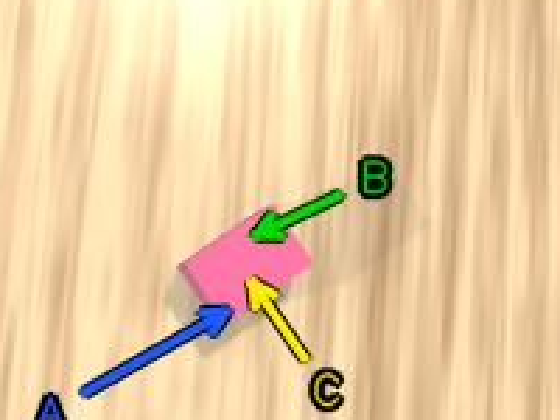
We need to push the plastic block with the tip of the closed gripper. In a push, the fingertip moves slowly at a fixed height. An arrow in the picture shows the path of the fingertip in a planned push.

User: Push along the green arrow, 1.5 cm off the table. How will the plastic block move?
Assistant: It slides, and turns counterclockwise by about 20° (seen from above).
